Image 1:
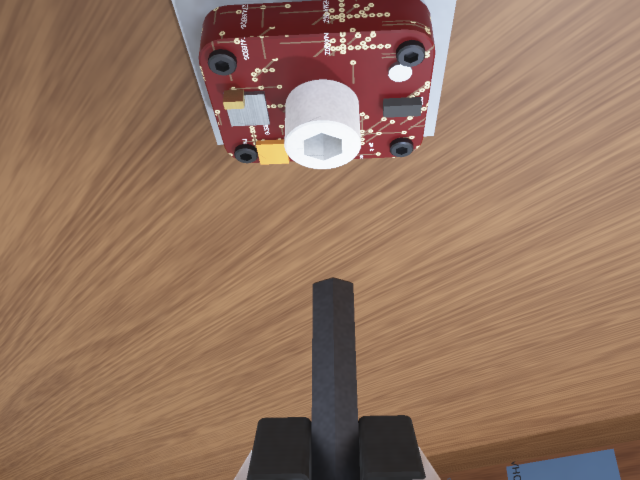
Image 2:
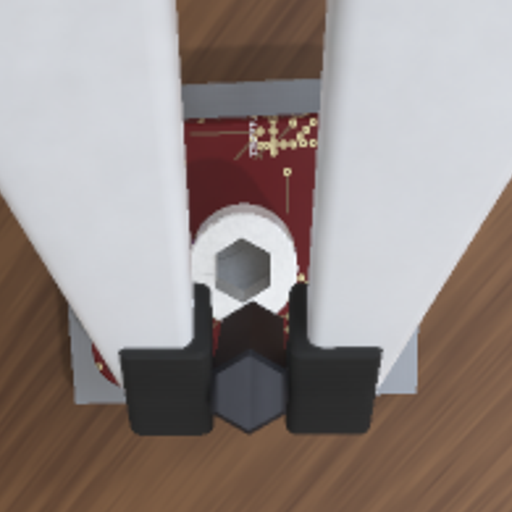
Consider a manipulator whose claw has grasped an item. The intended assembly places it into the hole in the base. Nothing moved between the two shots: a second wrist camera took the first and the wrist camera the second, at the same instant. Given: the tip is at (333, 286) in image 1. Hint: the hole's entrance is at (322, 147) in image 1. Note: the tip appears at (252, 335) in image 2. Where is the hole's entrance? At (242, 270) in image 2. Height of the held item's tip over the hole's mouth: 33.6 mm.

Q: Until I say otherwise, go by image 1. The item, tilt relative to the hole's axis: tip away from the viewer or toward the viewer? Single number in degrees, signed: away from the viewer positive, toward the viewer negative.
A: 3
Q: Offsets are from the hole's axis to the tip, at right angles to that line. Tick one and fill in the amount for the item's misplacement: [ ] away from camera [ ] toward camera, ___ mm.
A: Away from camera, 3.0 mm
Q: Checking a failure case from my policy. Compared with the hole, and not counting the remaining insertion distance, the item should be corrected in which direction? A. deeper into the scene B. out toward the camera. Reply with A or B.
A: B
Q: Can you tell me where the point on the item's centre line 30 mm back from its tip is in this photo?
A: (335, 436)
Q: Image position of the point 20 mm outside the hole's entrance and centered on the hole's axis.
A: (323, 222)
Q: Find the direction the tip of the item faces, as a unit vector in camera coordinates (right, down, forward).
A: [0.00, -0.84, 0.55]
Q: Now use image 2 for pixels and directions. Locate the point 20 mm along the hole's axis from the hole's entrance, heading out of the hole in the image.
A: (240, 294)
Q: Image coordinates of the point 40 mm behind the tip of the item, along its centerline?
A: (249, 391)
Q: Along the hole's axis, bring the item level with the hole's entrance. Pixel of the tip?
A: (253, 290)
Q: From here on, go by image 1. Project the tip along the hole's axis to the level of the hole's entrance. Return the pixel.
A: (330, 155)
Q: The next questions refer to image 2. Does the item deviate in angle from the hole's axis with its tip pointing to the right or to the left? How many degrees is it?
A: 0 deg
